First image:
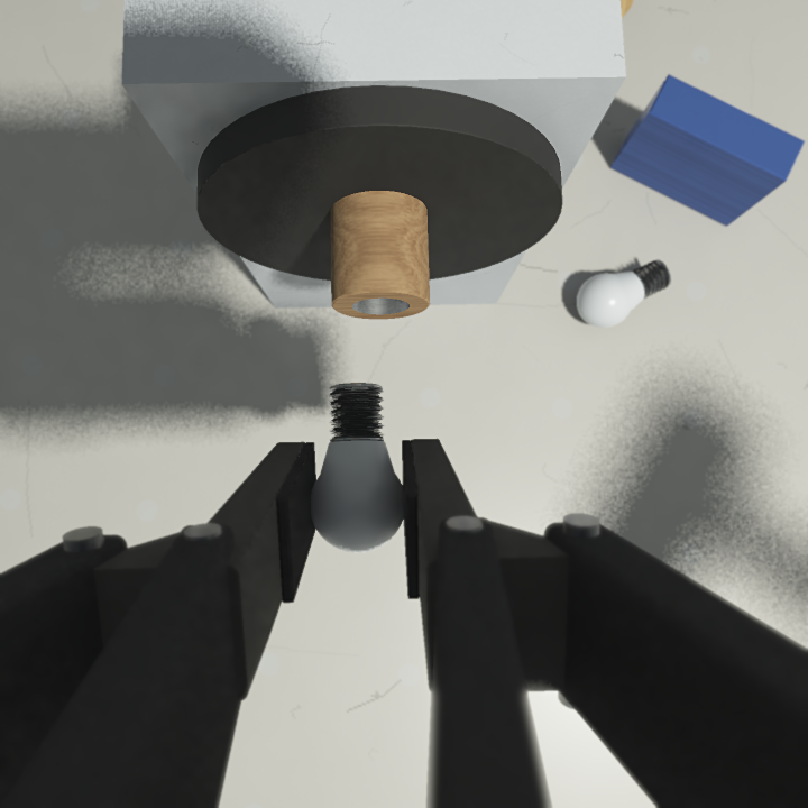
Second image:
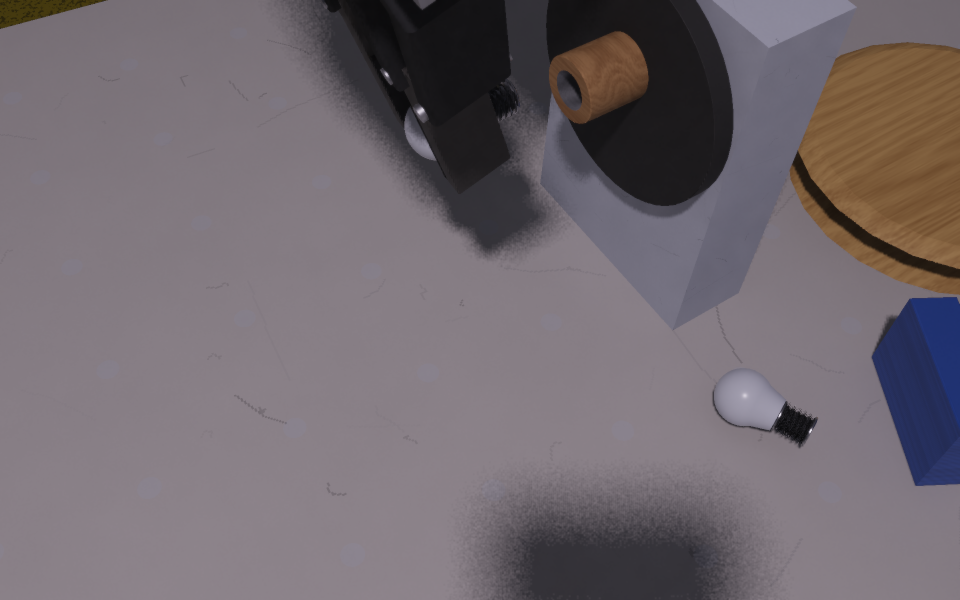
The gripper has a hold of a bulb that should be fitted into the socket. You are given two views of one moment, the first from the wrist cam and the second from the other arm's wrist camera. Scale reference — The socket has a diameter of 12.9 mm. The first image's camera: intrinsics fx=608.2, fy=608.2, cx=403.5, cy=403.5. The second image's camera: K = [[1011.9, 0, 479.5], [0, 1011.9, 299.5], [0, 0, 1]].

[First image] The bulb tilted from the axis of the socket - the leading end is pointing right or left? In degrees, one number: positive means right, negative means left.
0.0
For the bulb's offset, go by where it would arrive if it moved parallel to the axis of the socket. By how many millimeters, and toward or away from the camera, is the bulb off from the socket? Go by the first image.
2.0 mm toward the camera.
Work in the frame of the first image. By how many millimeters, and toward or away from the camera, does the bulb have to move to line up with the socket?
2.0 mm away from the camera.
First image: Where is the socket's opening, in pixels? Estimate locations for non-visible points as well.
[380, 306]
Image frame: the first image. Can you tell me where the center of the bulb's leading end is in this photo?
[356, 386]
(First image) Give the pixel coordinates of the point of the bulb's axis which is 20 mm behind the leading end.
[357, 480]
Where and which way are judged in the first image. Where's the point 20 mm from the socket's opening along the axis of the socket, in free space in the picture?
[382, 395]
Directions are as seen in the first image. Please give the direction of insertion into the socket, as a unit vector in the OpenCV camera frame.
[-0.03, -0.99, 0.13]
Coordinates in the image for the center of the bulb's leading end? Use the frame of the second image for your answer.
[509, 95]
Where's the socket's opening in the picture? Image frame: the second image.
[569, 90]
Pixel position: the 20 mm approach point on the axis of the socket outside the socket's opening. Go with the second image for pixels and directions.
[515, 114]
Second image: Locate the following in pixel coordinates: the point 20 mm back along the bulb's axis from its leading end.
[453, 119]
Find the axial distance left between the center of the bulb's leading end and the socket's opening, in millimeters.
18.3
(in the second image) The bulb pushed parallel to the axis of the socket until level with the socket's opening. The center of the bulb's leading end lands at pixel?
[559, 73]
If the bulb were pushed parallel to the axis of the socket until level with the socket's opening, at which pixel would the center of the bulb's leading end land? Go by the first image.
[354, 304]
